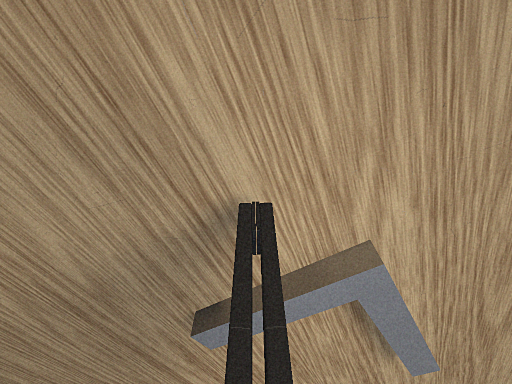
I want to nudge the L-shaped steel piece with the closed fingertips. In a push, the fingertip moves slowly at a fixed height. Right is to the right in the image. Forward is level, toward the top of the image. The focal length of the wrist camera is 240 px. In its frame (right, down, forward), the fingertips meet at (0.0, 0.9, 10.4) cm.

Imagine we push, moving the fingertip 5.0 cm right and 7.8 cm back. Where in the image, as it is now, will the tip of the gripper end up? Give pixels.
(336, 312)

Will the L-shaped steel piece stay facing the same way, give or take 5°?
Yes.
